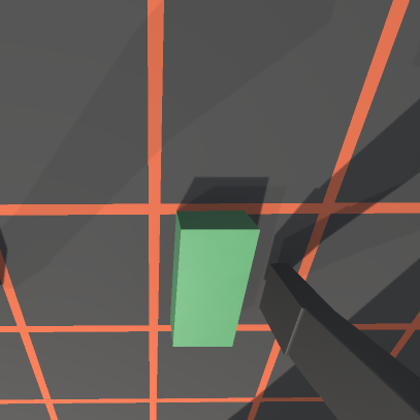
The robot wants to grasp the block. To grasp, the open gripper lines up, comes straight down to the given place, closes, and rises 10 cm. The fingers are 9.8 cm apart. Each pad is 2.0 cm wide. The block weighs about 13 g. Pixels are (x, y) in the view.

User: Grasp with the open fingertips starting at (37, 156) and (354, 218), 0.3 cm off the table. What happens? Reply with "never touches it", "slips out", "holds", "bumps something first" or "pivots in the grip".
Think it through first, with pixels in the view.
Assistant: Way in: clear.
The fingers overlap it by 0.9 cm from their tips.
They meet a corner or a slope.
That's too steep for friction to hold.
Answer: slips out
